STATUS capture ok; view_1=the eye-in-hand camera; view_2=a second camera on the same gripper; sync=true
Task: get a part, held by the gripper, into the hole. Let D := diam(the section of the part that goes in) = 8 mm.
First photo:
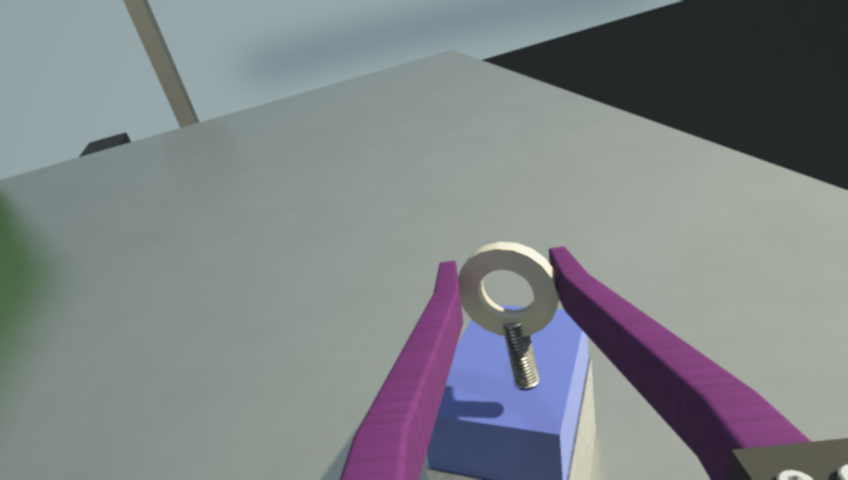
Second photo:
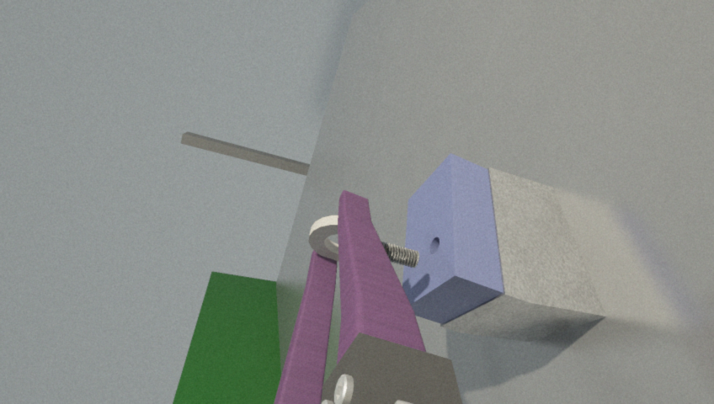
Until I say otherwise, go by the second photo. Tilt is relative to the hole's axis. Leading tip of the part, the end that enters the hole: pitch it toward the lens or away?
Away
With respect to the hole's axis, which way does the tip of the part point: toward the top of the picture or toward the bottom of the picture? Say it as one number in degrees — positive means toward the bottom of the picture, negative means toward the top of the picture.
-5
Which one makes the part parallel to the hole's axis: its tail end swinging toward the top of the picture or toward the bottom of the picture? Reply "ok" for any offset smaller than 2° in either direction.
up
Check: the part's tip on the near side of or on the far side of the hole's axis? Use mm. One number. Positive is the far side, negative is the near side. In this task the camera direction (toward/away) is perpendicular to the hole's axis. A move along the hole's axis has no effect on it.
-12.3
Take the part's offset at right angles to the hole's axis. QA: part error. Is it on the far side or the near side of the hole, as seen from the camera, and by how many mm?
Near side, 12.3 mm
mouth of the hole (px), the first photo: (524, 382)
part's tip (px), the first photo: (527, 380)
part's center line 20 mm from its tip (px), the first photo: (515, 327)
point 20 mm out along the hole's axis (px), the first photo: (520, 334)
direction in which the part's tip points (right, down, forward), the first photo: [0.24, 0.90, 0.36]
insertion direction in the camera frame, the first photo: [0.15, 0.92, 0.38]
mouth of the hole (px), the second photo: (434, 245)
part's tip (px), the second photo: (415, 259)
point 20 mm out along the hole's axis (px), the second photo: (397, 231)
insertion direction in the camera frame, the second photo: [0.91, 0.35, 0.21]
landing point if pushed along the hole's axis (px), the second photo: (440, 268)
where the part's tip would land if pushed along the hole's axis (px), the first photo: (529, 411)
